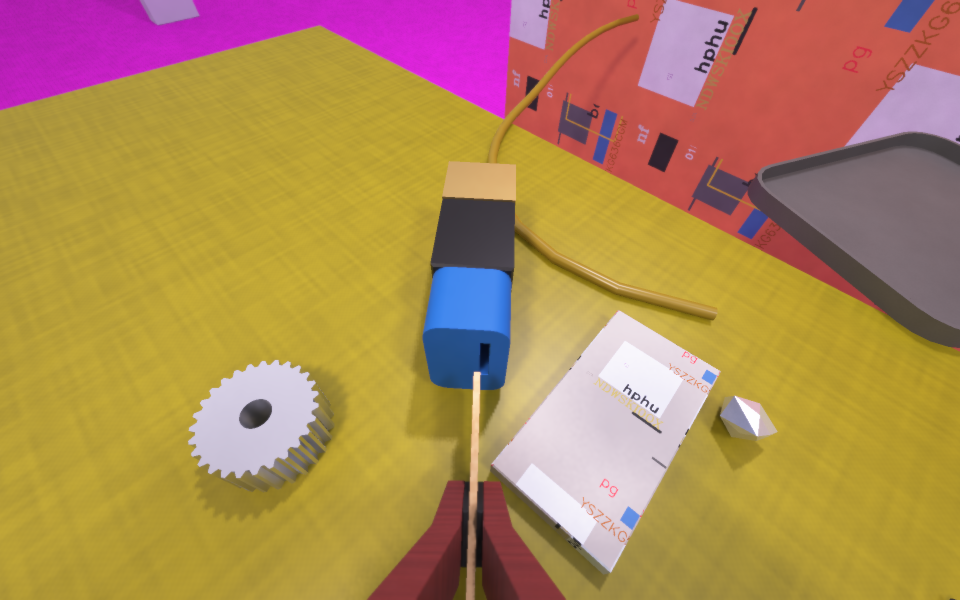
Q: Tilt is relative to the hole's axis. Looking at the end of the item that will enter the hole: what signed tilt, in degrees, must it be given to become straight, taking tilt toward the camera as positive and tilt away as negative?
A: -7°
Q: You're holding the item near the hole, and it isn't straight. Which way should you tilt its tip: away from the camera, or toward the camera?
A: away
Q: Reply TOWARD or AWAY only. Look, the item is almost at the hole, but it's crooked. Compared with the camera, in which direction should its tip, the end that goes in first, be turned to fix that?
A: AWAY
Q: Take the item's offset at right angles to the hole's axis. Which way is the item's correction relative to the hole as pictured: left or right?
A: Right
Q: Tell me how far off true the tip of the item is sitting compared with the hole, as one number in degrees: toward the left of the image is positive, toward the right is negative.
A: 2°
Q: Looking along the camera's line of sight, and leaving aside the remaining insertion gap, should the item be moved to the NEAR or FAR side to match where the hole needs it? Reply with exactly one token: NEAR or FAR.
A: NEAR
